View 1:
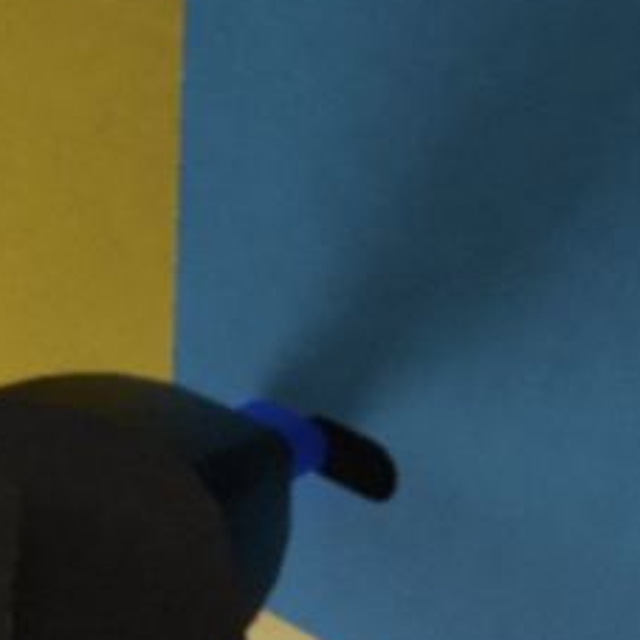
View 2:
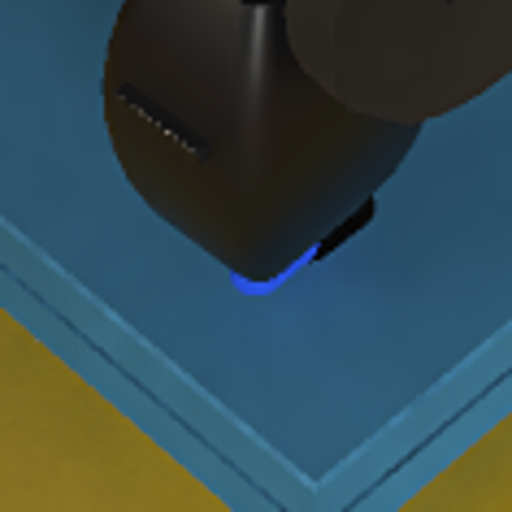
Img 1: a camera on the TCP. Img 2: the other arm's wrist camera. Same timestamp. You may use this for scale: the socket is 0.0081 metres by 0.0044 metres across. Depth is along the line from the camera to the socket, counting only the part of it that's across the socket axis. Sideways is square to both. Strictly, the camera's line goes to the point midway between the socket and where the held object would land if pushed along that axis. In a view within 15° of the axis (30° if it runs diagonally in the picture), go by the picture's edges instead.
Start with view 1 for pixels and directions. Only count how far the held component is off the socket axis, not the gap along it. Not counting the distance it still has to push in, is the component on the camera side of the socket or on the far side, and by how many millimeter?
On the far side, 4 mm.
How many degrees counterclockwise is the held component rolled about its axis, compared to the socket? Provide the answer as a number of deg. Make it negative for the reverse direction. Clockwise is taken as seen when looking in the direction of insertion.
2
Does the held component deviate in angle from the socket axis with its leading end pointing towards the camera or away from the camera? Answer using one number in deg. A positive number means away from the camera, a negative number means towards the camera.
0
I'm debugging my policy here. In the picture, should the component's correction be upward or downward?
Downward
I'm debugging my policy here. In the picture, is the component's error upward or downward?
Upward
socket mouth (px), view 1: x=347, y=458
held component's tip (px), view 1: x=286, y=432
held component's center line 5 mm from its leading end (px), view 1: x=232, y=459
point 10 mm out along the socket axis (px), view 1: x=237, y=516
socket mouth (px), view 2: x=324, y=221
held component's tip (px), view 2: x=274, y=261
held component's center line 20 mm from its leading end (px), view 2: x=273, y=58
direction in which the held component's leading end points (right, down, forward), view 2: [0.00, 0.67, 0.74]
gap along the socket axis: 0 mm
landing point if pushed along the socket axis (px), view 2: x=274, y=262
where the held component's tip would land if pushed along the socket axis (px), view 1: x=287, y=432
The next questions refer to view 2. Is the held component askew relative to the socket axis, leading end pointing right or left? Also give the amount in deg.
0°
